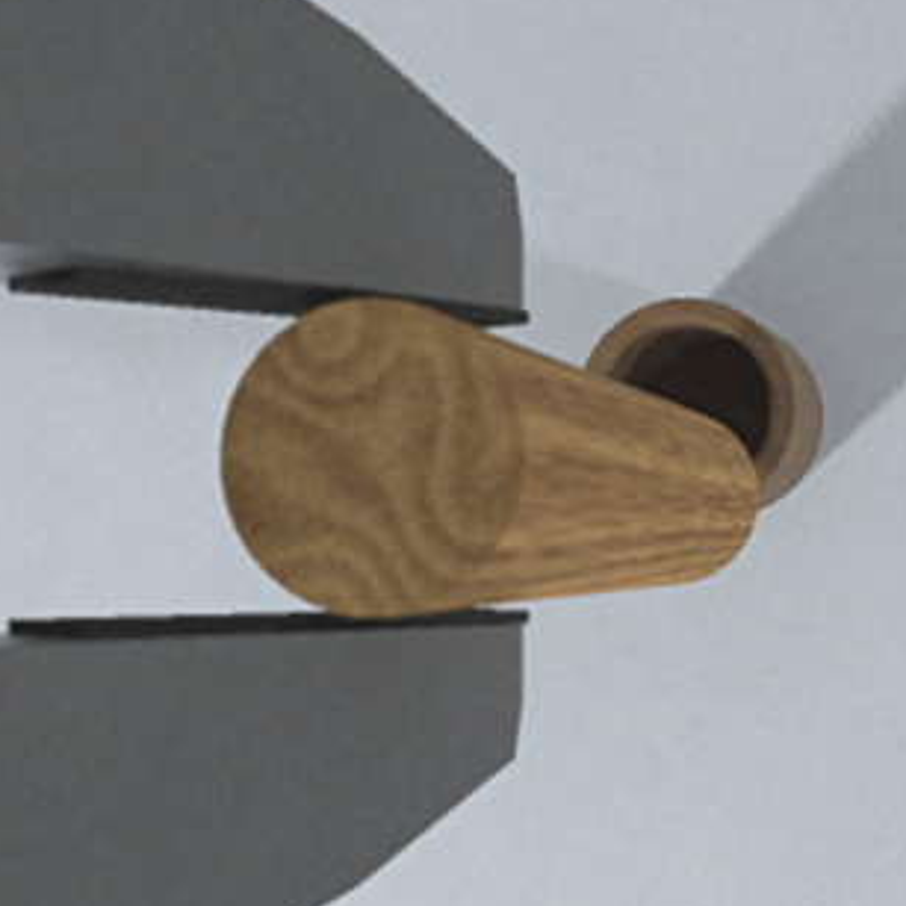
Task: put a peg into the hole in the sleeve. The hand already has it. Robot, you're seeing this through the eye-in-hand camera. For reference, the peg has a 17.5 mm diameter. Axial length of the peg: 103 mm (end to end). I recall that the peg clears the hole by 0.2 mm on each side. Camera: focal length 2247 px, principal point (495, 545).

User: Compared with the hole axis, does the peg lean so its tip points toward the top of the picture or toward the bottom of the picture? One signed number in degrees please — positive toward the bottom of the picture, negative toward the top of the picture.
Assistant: 1

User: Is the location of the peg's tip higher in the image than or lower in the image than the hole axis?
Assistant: lower

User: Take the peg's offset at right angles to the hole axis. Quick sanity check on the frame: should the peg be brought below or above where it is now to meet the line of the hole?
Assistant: Above
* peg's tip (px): (671, 497)
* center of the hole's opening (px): (683, 408)
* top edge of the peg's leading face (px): (671, 409)
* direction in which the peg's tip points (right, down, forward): [0.24, 0.00, 0.97]
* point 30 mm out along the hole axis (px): (632, 394)
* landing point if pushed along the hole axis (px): (686, 497)
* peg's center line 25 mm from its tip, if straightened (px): (625, 496)
